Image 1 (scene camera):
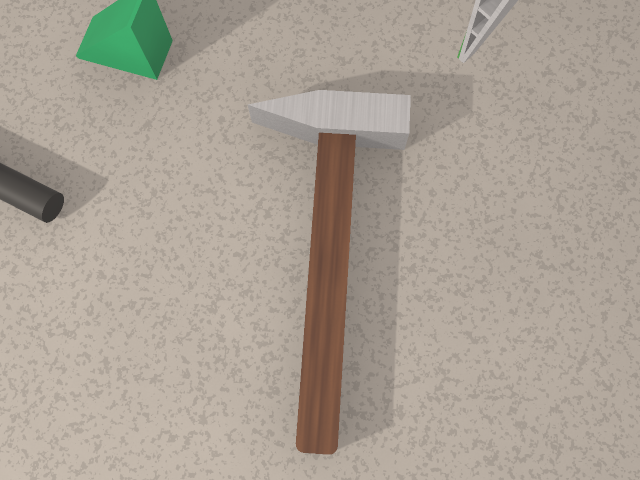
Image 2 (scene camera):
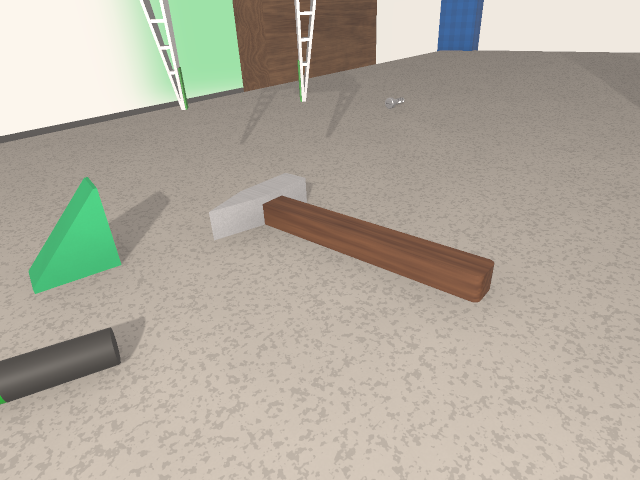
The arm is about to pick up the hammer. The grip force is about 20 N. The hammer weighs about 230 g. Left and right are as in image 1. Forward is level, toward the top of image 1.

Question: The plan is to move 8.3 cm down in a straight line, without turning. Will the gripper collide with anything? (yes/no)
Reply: yes
